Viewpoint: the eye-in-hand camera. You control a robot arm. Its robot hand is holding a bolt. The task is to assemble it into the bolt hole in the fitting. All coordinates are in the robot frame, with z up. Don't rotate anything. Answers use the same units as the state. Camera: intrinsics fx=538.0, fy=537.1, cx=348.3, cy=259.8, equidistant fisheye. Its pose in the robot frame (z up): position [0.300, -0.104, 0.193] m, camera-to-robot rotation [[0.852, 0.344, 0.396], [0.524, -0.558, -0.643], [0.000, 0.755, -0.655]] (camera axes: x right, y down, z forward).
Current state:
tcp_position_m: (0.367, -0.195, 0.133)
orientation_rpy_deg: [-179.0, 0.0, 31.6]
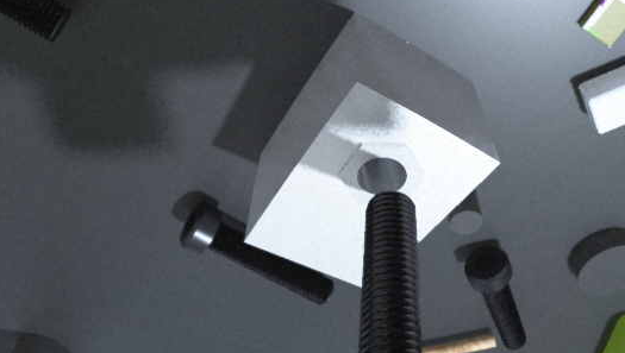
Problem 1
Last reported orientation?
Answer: [-179.0, 0.0, 31.6]
